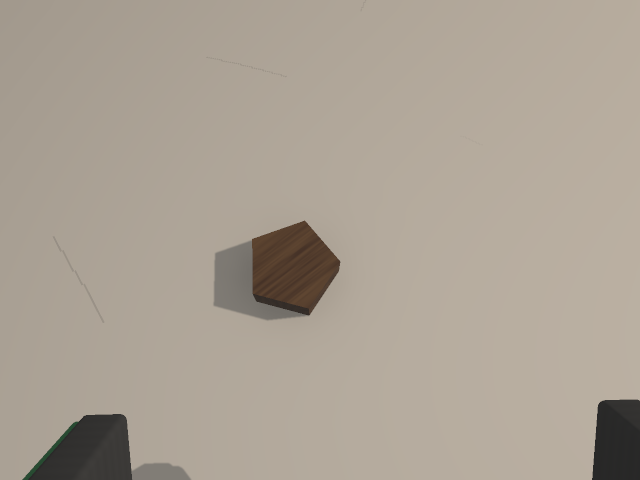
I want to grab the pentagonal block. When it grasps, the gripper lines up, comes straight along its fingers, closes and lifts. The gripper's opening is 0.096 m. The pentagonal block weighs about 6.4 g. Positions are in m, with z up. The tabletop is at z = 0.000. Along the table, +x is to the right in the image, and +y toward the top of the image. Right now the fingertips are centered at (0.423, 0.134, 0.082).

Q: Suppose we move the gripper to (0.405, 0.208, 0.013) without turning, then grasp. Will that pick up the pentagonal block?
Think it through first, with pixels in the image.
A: Open fingertips: (172, 246) and (418, 240)
Their height above the table: 0.013 m
Way in: clear.
The fingers overlap it by 0.006 m from their tips.
Width at the pads: 0.033 m
Once gripped, the pads press on it head-on.
Weight: about 6.4 g
Center of mass: (292, 268)
The pads can hold that.
Answer: Yes
